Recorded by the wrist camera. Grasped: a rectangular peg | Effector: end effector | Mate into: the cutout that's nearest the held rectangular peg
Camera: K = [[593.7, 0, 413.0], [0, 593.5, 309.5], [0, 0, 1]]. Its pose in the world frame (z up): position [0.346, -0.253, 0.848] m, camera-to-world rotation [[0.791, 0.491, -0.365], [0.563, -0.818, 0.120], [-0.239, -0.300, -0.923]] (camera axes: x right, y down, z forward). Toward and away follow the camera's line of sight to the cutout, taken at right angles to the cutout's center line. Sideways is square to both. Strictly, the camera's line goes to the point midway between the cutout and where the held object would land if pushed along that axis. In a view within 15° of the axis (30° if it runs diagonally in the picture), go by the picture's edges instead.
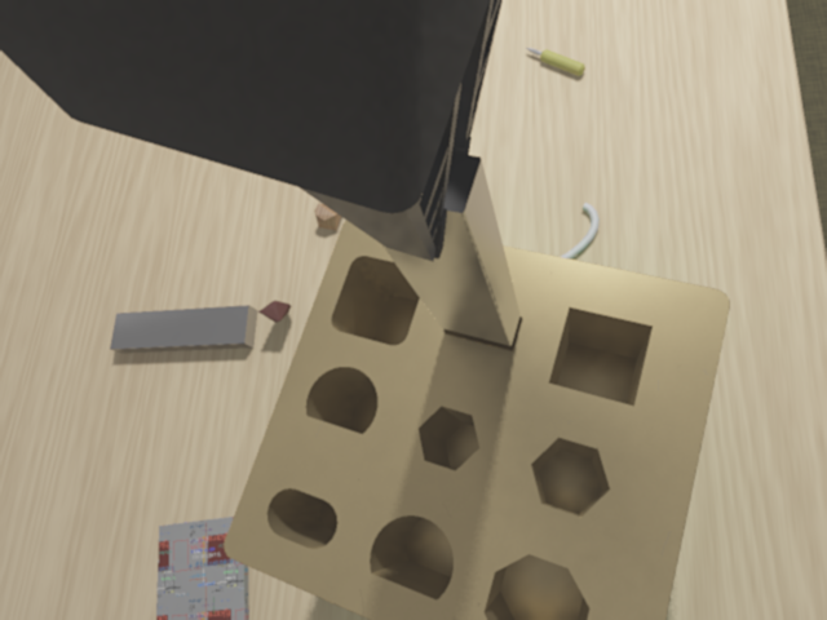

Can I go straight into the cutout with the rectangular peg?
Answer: Yes. It's lined up and straight, so push it straight in.
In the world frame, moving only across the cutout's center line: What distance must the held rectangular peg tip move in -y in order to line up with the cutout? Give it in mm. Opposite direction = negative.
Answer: 0.0
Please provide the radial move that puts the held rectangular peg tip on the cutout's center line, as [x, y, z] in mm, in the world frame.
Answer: [0.0, 0.0, 0.0]
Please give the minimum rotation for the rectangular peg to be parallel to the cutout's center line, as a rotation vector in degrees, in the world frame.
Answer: [0, 0, 0]
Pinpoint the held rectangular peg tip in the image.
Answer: (480, 320)
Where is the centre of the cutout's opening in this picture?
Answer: (482, 325)
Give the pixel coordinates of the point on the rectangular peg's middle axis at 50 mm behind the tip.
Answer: (463, 285)
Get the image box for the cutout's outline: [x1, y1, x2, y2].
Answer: [443, 301, 522, 350]
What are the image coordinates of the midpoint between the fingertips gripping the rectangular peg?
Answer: (424, 212)
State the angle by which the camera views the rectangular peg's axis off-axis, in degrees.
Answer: 18°
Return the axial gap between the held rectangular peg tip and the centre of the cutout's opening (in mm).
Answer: 8.4 mm
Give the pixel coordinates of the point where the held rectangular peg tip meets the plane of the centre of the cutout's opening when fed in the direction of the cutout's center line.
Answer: (482, 325)
